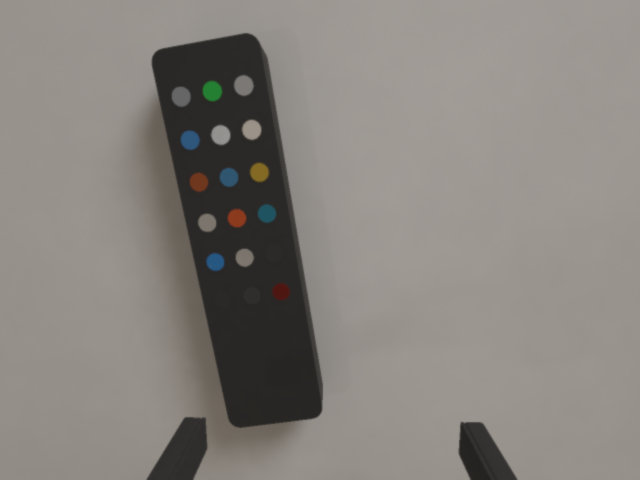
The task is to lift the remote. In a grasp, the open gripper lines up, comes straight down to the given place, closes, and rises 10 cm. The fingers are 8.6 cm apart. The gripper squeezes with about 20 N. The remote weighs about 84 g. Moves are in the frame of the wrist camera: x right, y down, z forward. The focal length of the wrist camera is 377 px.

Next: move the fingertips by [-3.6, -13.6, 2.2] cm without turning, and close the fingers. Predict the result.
It's held firmly, and lifts cleanly.

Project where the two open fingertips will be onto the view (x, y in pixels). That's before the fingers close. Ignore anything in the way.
[134, 68] and [348, 66]

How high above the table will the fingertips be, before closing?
0.4 cm
